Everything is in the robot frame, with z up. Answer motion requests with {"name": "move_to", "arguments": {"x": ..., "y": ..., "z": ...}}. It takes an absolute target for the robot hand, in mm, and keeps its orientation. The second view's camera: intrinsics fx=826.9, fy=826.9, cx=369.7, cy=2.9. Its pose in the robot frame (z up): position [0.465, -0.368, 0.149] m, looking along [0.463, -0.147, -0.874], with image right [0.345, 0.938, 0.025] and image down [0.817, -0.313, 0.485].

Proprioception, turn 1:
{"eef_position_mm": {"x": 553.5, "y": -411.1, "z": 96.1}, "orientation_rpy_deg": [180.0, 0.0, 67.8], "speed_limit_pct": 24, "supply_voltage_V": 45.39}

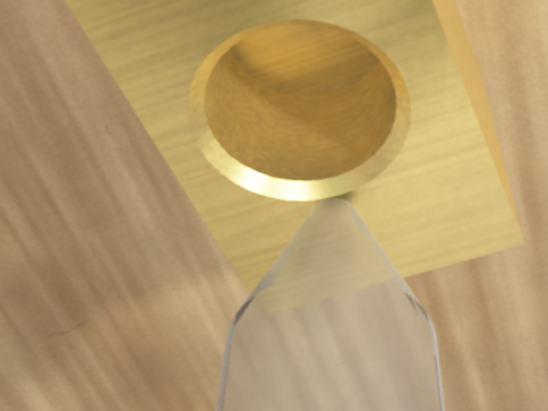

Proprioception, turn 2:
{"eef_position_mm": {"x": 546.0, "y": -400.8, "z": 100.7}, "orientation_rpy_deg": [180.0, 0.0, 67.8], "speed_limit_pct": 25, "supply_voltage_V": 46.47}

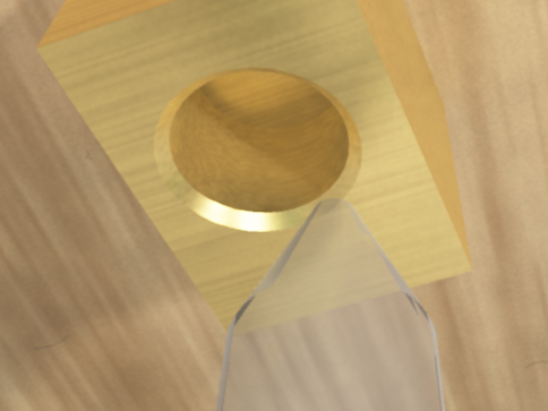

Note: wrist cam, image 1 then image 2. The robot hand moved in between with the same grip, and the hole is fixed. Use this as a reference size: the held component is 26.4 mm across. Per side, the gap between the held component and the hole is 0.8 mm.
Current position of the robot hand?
{"x": 546.0, "y": -400.8, "z": 100.7}

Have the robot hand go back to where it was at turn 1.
{"name": "move_to", "arguments": {"x": 553.5, "y": -411.1, "z": 96.1}}

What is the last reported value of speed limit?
25%

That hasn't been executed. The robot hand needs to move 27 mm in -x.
{"name": "move_to", "arguments": {"x": 519.0, "y": -400.8, "z": 100.7}}
